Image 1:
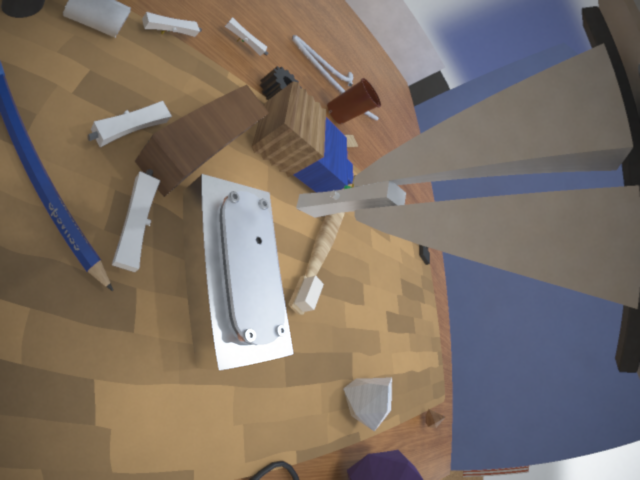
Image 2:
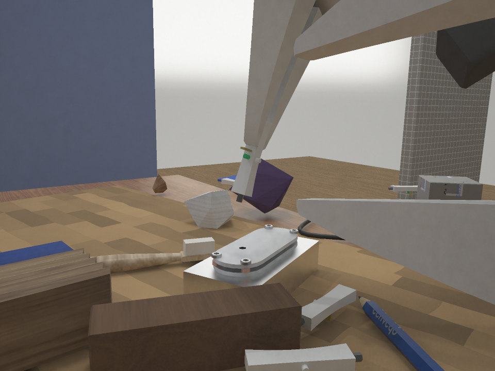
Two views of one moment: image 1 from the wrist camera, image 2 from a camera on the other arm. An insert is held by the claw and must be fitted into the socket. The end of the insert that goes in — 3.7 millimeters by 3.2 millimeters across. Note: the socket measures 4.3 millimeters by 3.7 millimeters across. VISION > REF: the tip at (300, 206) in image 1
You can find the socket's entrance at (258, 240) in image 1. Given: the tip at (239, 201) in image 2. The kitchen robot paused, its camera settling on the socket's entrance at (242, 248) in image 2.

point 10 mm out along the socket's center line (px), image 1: (272, 234)
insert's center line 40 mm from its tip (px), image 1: (375, 197)
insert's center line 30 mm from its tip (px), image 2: (253, 151)
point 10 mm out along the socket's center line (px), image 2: (242, 232)
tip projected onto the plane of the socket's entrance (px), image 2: (238, 251)
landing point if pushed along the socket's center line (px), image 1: (256, 228)
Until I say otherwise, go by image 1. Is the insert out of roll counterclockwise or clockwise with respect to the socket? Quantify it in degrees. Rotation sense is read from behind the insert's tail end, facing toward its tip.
Hard to tell from this view: probably between 20° clockwise and 18° counterclockwise. A closer look or another angle would help.
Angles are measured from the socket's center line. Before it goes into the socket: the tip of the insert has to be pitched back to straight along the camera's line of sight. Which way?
Toward the lens
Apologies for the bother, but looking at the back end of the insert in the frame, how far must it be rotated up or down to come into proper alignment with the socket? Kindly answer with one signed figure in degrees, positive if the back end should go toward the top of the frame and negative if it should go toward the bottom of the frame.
+12°
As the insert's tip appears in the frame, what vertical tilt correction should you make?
Tip tilted down
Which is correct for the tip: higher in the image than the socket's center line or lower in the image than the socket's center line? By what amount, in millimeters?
higher, 5.9 mm
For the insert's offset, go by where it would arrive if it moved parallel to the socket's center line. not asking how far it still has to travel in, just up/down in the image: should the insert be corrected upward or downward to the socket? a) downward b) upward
a
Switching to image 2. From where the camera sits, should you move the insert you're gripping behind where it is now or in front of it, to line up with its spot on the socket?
Behind
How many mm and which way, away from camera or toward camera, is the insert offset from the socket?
5.7 mm toward the camera.
